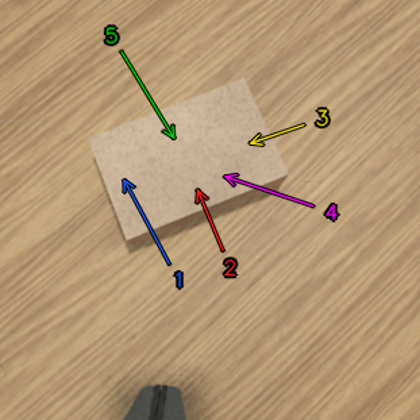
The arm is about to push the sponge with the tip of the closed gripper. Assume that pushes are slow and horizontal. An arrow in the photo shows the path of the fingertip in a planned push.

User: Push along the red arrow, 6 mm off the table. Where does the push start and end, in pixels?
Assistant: From (223, 250) to (197, 190)

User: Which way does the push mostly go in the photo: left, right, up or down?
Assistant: up

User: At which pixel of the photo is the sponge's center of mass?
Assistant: (188, 162)

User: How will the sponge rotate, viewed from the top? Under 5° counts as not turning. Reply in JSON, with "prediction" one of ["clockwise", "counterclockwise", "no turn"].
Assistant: {"prediction": "no turn"}
